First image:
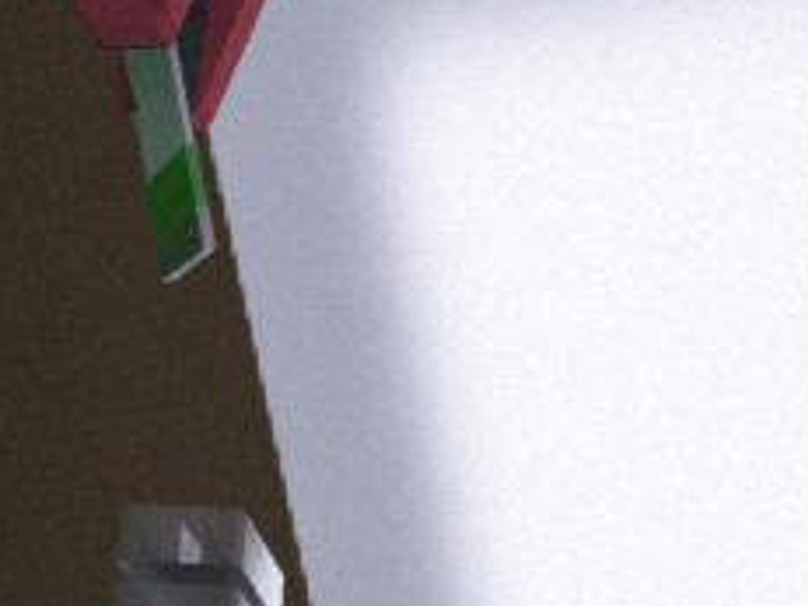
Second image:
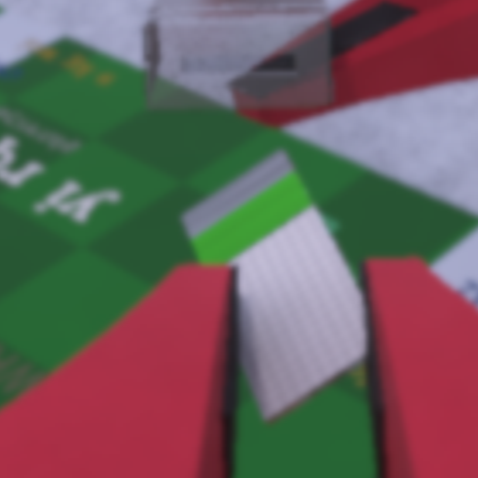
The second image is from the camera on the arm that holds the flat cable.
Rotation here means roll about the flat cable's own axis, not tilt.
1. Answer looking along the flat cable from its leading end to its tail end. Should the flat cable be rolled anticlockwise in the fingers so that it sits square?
Yes
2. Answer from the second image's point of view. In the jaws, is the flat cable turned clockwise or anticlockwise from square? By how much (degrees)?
28.7° anticlockwise
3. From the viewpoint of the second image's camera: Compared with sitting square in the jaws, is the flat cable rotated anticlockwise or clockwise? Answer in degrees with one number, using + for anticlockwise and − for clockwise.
28.7
